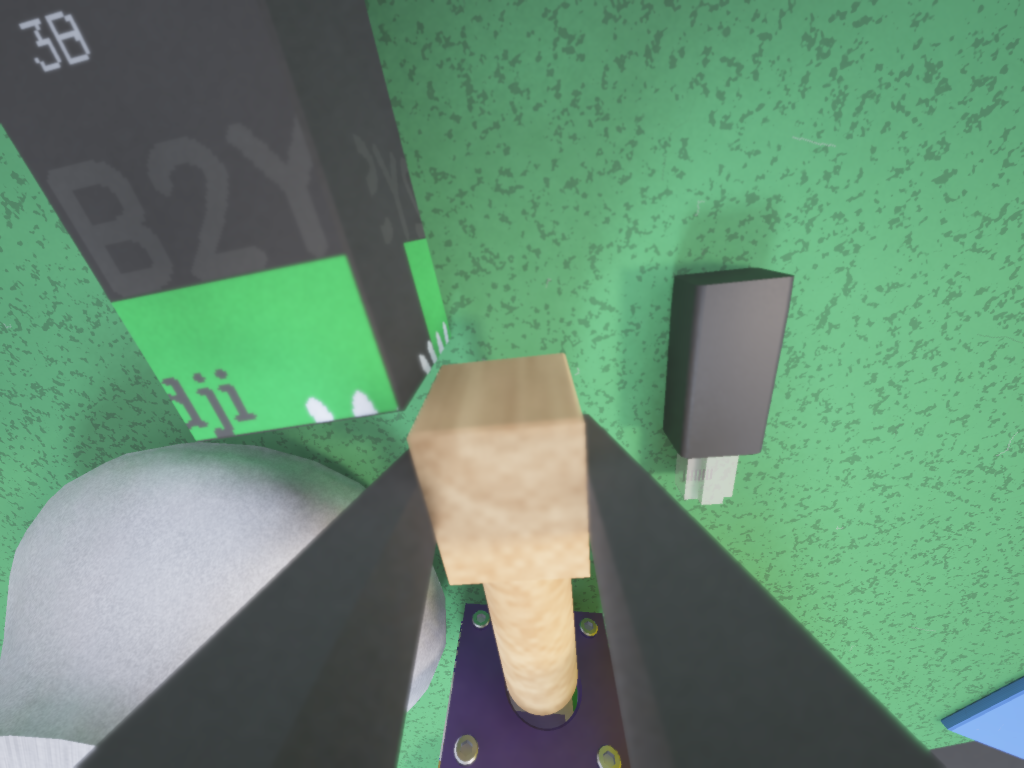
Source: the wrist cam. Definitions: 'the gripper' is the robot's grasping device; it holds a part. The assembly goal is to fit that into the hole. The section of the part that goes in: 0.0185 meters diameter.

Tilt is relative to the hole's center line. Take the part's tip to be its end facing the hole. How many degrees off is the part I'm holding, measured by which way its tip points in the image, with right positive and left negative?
9°
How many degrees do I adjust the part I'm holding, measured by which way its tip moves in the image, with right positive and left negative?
-9°
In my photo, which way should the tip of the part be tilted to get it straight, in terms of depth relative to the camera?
Toward the camera
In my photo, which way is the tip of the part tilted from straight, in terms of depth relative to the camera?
Away from the camera
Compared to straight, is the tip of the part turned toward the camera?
No
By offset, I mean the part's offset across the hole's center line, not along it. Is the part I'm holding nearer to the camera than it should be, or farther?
It's nearer than it should be.
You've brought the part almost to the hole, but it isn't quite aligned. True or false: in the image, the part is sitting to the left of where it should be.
True
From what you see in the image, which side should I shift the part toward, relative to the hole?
The right
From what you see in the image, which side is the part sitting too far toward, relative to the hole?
The left
